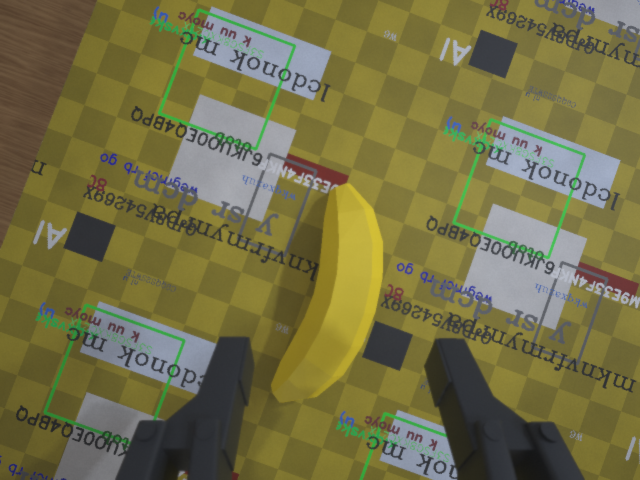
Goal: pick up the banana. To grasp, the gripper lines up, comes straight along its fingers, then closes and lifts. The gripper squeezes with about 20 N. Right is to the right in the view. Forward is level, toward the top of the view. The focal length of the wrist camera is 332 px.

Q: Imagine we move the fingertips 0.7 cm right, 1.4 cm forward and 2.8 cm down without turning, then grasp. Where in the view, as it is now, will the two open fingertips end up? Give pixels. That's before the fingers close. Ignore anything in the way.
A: [281, 297] and [423, 299]

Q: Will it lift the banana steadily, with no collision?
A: No
